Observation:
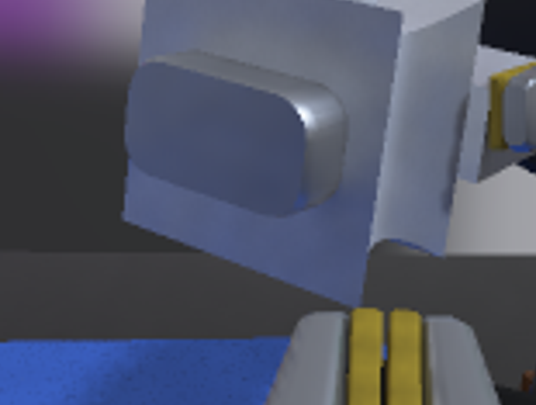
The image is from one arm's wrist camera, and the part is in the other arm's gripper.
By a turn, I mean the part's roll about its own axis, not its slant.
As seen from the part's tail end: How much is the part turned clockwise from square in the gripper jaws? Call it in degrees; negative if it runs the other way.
-10
